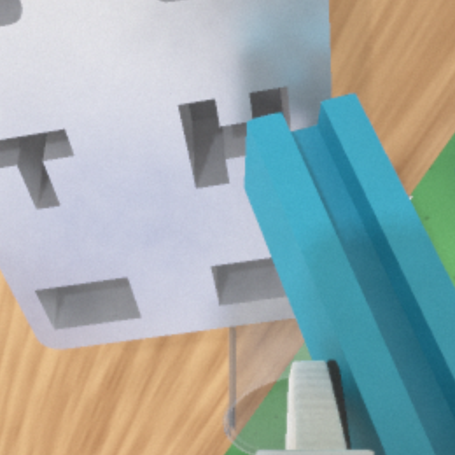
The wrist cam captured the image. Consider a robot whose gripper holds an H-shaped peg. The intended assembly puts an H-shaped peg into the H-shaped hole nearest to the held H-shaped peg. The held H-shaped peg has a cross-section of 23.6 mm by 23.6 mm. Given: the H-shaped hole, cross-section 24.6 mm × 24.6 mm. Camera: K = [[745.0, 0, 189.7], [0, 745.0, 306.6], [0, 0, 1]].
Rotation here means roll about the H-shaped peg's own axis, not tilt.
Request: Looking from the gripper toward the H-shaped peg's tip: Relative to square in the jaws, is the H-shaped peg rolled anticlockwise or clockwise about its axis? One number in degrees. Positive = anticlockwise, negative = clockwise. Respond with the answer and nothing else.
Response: 2
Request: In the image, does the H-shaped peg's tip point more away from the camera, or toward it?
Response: away
